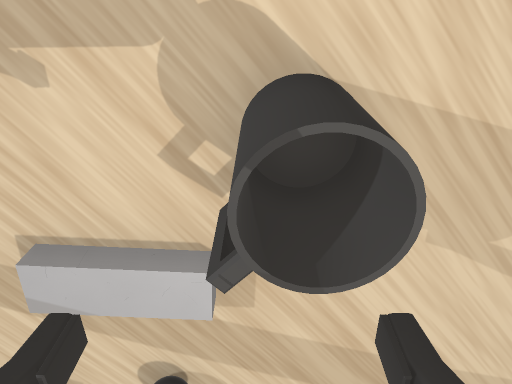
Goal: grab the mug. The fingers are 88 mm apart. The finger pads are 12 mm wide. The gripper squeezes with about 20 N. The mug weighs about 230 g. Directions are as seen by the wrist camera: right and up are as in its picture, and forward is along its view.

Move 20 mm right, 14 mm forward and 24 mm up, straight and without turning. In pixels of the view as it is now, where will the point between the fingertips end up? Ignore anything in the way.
[291, 242]

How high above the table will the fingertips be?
117 mm

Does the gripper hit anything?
No.
